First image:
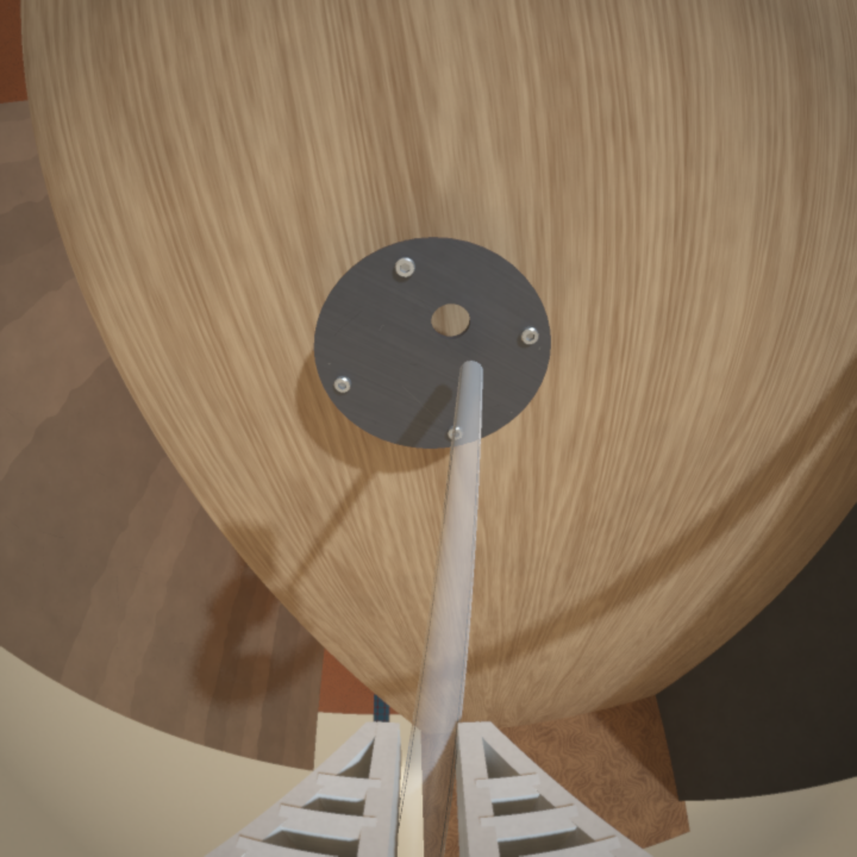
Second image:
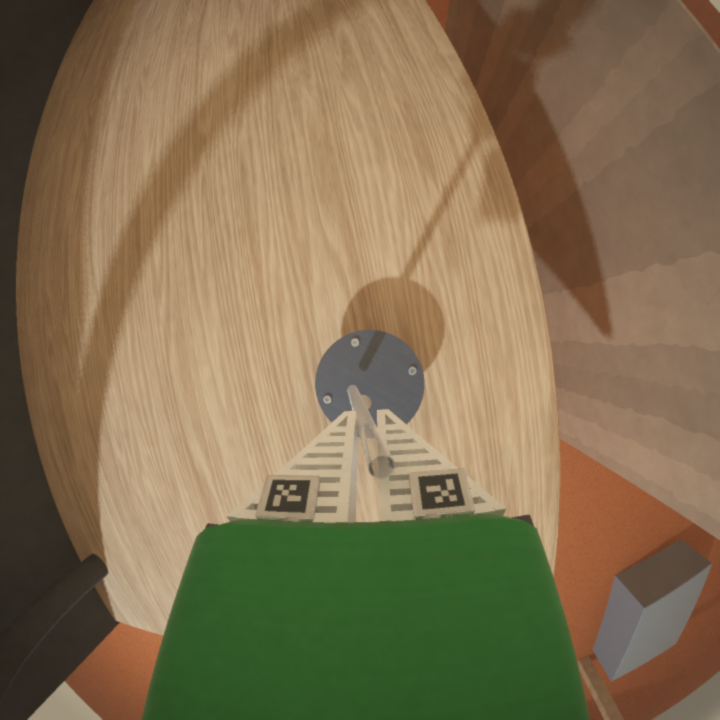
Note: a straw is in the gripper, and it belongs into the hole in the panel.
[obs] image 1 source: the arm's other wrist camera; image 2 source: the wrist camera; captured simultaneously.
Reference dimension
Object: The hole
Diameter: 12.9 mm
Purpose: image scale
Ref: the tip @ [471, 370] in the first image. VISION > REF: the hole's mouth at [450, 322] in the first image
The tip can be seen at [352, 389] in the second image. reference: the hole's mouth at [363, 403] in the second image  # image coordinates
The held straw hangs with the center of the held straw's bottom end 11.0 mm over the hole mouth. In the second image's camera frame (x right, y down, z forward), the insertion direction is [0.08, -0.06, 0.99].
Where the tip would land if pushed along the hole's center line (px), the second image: [353, 387]
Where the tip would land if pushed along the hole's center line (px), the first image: [467, 354]
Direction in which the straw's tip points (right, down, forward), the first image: [0.12, -0.63, 0.77]

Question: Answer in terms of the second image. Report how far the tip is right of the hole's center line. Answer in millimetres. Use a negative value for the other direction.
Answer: -6.9

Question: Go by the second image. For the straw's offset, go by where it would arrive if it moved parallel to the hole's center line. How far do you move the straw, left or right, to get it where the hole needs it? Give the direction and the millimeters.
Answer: 6.9 mm right
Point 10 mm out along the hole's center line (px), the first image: [453, 335]

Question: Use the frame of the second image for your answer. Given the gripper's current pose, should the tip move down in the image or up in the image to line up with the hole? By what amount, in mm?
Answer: Down, 11.9 mm

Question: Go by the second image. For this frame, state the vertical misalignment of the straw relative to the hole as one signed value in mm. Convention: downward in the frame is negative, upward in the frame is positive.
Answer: +11.9 mm
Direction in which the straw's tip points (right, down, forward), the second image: [-0.07, -0.05, 1.00]

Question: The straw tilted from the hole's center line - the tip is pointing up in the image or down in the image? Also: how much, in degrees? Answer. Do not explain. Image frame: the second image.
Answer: Down, 1°
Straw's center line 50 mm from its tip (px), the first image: [462, 485]

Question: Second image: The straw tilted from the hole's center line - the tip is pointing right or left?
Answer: Left
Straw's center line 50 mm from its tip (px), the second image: [356, 401]
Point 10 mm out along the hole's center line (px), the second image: [362, 405]

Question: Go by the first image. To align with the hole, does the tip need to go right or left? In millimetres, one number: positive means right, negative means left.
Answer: -3.3

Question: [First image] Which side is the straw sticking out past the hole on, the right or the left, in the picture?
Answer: right
